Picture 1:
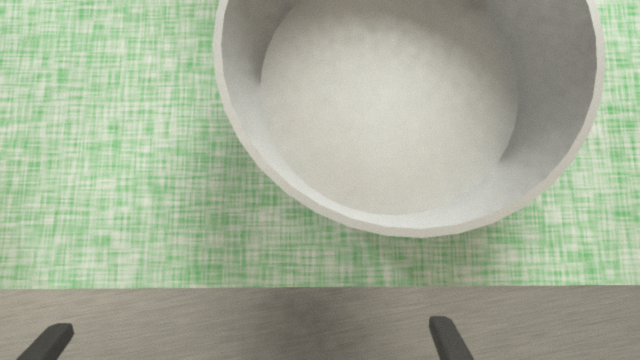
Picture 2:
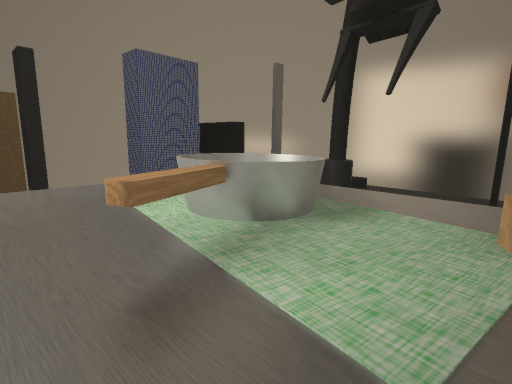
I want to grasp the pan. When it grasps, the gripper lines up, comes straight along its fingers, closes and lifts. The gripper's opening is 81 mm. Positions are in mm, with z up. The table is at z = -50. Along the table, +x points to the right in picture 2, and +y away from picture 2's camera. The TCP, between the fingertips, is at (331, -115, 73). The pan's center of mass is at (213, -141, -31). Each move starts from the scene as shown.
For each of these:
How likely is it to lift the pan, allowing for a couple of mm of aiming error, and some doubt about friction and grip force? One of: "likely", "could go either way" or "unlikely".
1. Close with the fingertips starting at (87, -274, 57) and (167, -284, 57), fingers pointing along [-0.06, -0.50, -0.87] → unlikely
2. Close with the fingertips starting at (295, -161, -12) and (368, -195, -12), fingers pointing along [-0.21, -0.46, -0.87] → unlikely
